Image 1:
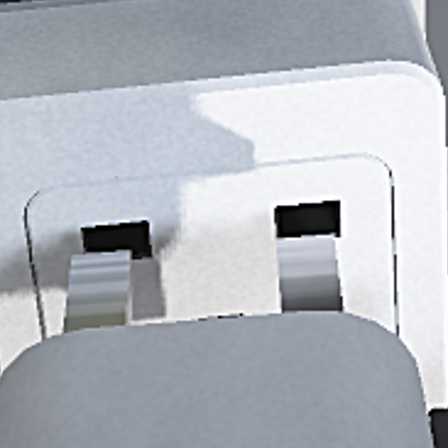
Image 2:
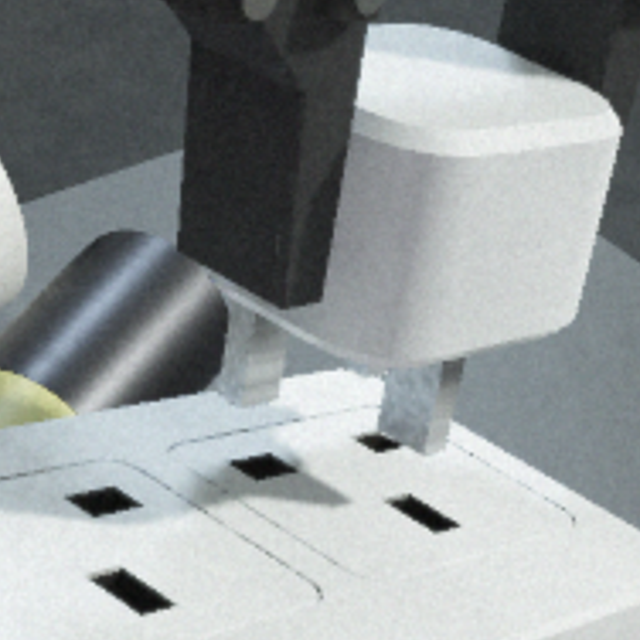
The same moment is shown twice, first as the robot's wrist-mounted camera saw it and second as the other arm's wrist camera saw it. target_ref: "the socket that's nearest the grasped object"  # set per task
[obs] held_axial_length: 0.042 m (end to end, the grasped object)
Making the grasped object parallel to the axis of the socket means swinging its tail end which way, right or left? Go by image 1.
Right

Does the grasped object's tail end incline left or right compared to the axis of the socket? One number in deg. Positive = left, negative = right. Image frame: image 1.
3

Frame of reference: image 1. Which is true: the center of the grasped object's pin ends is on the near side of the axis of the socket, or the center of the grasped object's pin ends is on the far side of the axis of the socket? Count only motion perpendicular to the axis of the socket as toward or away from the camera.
Near side

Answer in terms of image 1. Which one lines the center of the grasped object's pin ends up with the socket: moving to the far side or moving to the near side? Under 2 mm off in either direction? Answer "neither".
Far side

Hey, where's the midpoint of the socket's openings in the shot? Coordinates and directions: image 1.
[218, 297]

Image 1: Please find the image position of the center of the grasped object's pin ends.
[211, 325]

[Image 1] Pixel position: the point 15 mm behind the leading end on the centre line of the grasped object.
[212, 437]

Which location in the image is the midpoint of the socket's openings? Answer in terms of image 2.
[378, 486]

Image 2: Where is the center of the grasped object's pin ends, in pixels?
[365, 417]

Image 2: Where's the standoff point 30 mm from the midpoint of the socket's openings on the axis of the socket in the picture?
[434, 256]

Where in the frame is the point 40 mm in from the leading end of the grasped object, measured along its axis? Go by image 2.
[428, 91]

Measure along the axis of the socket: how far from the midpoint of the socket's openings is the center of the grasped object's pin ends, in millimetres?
7.9 mm

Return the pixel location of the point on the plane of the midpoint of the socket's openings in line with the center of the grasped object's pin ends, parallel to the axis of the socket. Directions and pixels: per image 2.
[351, 474]

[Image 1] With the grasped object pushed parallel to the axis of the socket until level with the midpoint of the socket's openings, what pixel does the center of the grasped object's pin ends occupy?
[207, 273]

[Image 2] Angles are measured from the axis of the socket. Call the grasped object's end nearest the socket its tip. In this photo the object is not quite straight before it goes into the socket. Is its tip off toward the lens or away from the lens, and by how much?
Away from the lens, 2°

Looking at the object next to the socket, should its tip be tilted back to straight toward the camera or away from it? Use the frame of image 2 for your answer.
Its tip should be tilted back toward the camera.
